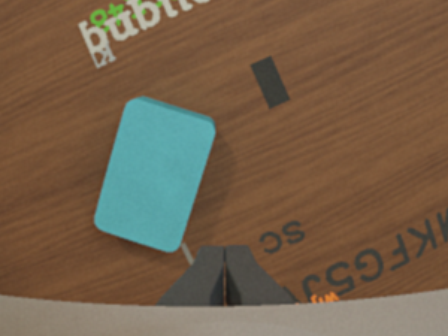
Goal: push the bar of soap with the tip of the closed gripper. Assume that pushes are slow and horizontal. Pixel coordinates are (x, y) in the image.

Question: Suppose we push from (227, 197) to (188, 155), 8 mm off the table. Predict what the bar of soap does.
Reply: It slides, and turns counterclockwise by about 25° (seen from above).
